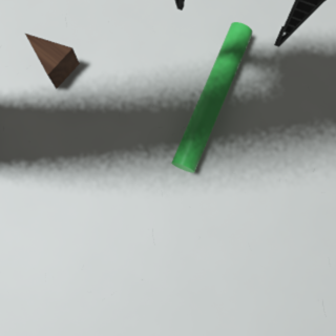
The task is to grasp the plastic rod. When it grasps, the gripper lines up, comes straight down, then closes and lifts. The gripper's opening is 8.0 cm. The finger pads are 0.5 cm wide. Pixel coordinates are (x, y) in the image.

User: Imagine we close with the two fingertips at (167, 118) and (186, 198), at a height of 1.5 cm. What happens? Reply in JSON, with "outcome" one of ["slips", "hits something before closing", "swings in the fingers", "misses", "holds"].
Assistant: {"outcome": "slips"}
